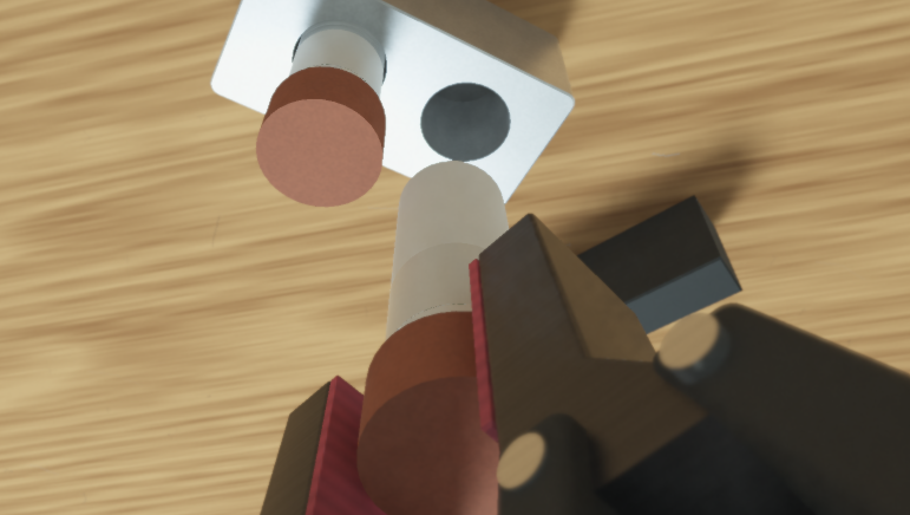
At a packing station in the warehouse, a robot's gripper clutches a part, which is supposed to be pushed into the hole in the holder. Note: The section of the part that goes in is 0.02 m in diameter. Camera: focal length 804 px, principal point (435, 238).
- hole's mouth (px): (465, 123)
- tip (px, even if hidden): (451, 207)
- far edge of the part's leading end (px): (453, 249)
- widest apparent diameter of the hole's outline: 91 px
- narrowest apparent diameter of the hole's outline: 79 px
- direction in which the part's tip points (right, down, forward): [0.00, -0.45, 0.89]
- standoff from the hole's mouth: 0.044 m
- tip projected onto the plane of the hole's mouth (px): (449, 97)
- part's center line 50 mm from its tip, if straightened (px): (455, 416)
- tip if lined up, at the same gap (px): (470, 236)

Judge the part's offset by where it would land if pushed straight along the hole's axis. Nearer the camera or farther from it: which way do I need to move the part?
Farther from it.

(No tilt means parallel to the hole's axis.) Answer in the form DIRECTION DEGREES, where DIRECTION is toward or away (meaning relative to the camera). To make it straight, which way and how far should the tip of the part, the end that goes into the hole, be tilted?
toward 11

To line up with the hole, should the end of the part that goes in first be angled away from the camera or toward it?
toward
